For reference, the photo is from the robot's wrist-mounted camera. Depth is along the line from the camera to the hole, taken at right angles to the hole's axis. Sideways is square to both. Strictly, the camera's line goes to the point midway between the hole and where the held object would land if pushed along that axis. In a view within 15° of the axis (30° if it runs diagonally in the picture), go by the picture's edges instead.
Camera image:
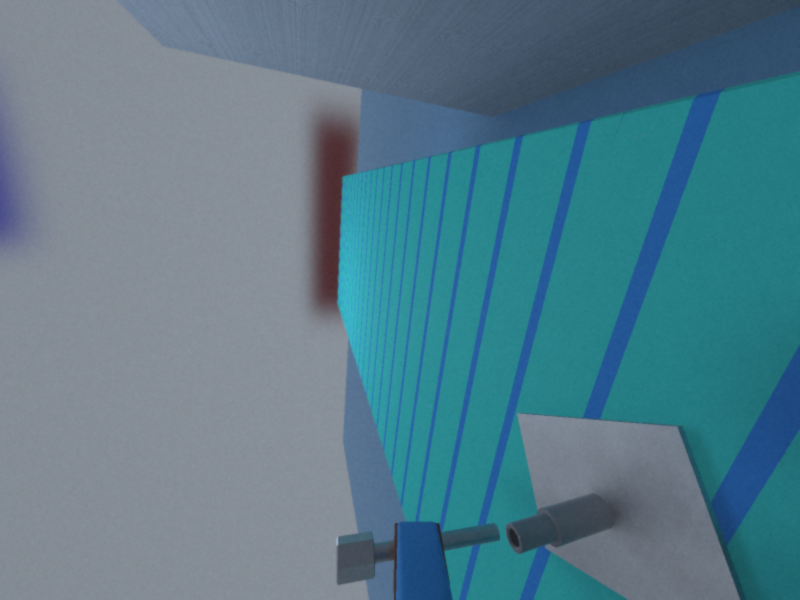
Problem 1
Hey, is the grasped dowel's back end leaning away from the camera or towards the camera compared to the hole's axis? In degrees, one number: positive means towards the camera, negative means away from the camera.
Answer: -5

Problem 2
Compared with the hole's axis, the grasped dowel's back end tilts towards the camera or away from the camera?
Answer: Away

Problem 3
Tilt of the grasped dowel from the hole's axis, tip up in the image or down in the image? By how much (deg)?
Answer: 5° down

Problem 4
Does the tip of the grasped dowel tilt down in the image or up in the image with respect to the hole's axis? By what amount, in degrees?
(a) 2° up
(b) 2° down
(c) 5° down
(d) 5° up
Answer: c

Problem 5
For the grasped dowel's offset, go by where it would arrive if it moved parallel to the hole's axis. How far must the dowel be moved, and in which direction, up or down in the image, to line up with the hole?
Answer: 4.0 mm down

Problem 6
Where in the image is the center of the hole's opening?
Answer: (513, 538)

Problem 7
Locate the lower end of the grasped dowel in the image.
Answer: (496, 531)

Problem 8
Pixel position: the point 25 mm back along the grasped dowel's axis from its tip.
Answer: (445, 540)

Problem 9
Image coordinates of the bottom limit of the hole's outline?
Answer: (516, 548)

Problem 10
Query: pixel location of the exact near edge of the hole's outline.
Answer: (516, 537)

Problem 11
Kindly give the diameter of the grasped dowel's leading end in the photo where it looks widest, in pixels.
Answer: 19

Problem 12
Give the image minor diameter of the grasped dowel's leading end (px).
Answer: 6

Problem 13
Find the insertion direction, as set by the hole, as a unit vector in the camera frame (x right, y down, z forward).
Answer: [0.95, 0.00, 0.31]

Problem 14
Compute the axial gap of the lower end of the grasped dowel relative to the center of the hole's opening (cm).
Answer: 0.86

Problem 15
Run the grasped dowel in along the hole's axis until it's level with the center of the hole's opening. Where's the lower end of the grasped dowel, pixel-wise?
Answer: (511, 527)
